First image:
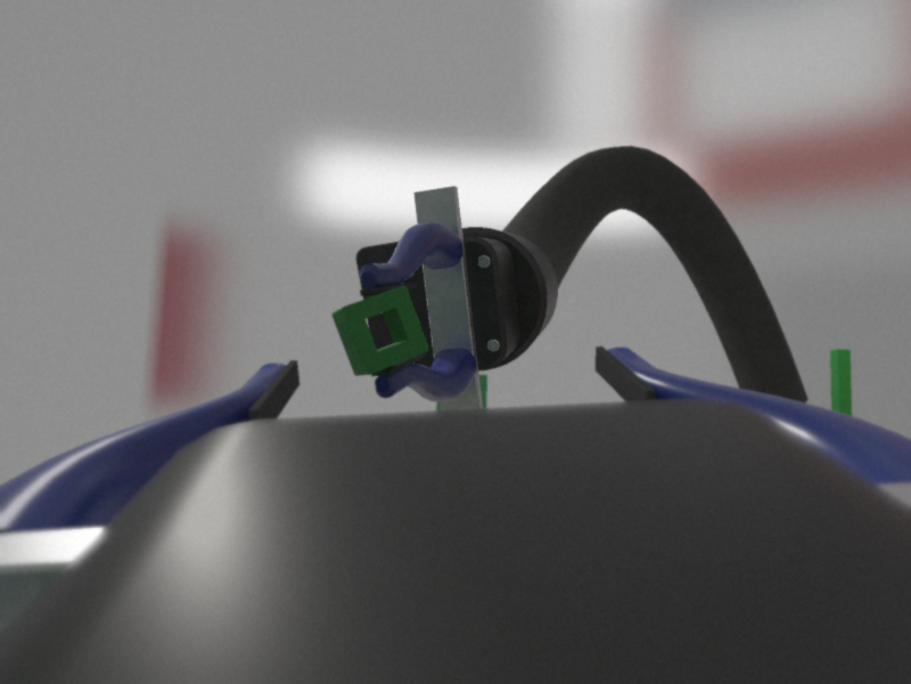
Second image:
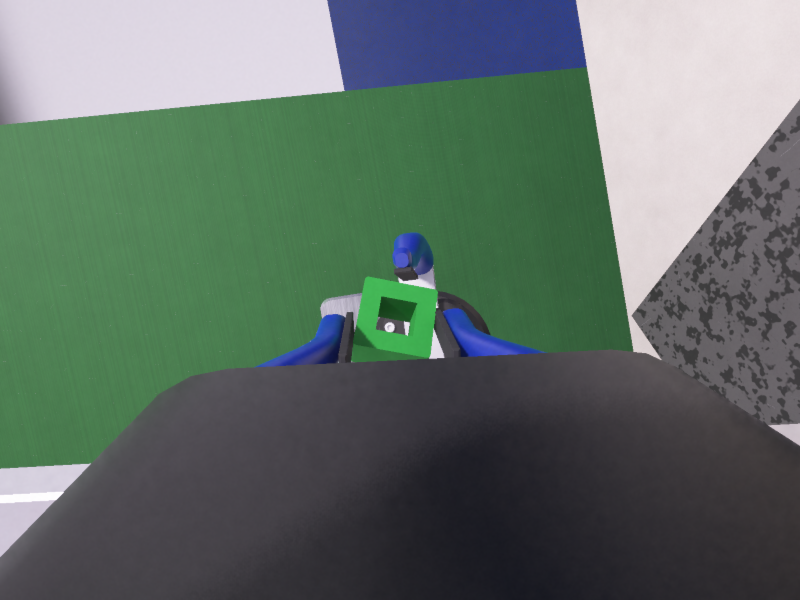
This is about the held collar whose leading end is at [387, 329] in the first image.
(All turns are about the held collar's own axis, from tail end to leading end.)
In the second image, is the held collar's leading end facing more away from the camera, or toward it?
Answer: away
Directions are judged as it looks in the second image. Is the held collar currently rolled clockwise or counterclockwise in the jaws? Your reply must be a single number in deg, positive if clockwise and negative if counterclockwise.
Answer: +11
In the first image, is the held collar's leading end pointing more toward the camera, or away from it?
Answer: toward
